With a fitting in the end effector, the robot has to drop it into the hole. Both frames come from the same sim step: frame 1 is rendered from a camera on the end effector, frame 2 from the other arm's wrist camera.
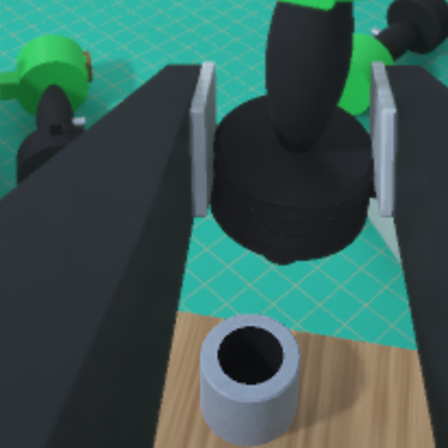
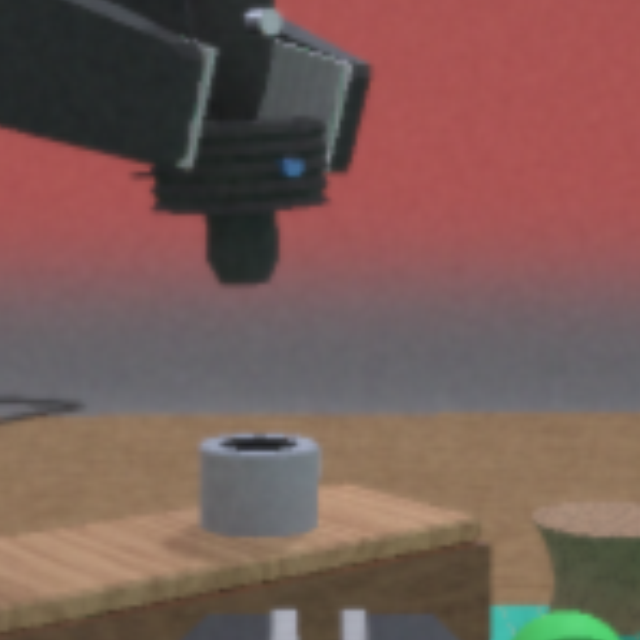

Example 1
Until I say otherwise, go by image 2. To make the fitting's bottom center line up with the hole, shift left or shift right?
Right
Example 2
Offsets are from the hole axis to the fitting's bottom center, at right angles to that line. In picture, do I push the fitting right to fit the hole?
Yes
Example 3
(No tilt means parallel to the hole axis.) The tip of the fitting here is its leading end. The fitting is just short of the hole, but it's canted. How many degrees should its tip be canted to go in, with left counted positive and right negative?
+2.7°
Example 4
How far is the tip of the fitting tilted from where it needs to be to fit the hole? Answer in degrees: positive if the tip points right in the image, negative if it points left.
+2.7°
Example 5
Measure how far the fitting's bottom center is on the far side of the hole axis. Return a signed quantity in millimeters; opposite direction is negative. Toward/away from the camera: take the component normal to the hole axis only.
-4.4
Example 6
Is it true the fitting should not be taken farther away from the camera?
No
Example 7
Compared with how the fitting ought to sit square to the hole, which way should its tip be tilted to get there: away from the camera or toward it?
Toward it
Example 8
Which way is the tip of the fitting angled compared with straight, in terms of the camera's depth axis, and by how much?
Away from the camera, 2.5°
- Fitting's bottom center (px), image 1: x=281, y=247
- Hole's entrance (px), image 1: x=250, y=354
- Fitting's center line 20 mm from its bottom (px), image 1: x=293, y=157
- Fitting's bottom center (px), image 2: x=244, y=282
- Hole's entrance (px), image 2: x=258, y=443
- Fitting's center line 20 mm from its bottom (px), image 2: x=237, y=145
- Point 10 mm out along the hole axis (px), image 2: x=258, y=378
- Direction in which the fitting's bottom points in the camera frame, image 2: [0.05, 0.98, 0.17]
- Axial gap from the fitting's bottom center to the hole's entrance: 24.8 mm
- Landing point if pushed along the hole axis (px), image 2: x=245, y=449
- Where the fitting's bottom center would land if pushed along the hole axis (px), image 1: x=275, y=347
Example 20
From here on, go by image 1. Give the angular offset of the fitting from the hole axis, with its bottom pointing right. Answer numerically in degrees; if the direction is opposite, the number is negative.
-3.7
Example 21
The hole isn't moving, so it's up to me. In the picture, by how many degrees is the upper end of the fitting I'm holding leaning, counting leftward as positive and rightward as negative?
-3.7°
